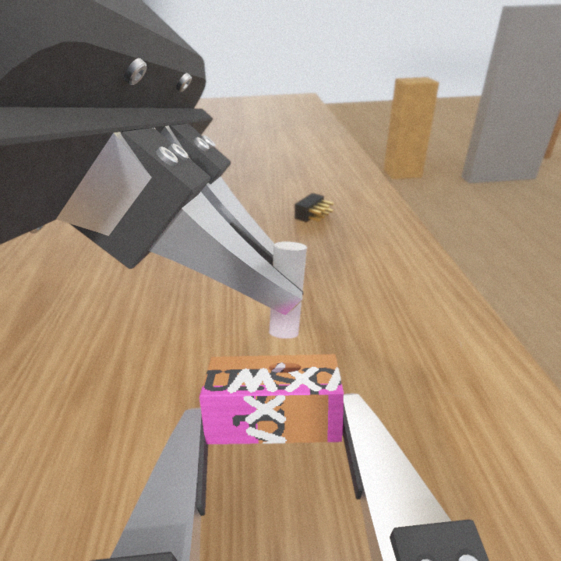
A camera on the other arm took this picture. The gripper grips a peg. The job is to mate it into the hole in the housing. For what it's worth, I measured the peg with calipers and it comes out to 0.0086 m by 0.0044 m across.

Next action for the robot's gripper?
Swing the peg's back end 4.7° to the left and 9.3° further from the camera, pivoting on its tip. Roll it 2.5° anticlockwise, as seen from its back end. Shift the peg 10 mm nearer to the camera. Then slide it straight in.

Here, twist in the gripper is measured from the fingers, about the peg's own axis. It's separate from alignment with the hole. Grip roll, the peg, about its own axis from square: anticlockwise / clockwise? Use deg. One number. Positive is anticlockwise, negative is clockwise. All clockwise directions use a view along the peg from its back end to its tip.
0.4

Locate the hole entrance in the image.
[284, 367]

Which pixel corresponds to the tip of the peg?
[283, 333]

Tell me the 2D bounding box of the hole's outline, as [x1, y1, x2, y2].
[268, 362, 301, 372]

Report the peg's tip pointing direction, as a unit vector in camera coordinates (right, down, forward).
[-0.05, 0.85, 0.53]

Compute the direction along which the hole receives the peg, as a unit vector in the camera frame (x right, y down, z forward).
[0.03, 0.92, 0.39]

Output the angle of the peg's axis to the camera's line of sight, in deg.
50.5°

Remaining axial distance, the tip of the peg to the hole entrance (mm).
5 mm

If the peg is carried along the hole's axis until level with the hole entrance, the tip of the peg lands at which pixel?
[284, 348]
